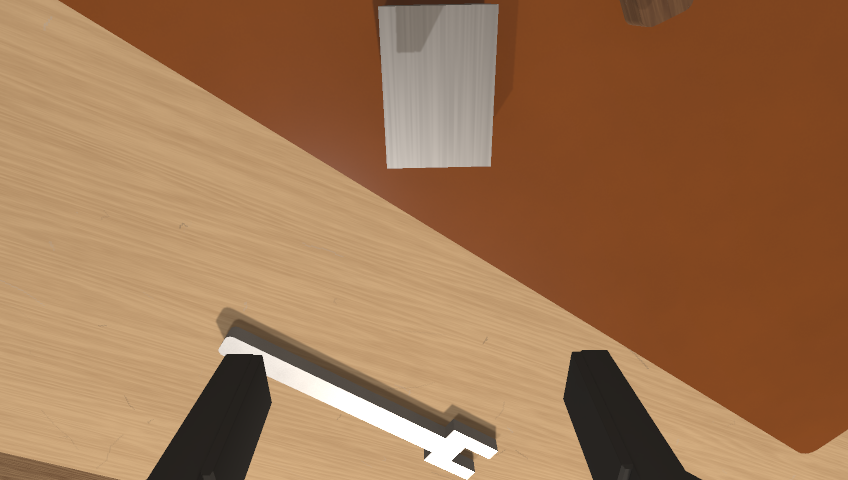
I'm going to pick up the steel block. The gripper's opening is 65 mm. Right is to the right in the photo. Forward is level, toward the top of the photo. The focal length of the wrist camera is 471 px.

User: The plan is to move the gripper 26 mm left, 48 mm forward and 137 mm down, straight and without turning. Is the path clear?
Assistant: No.
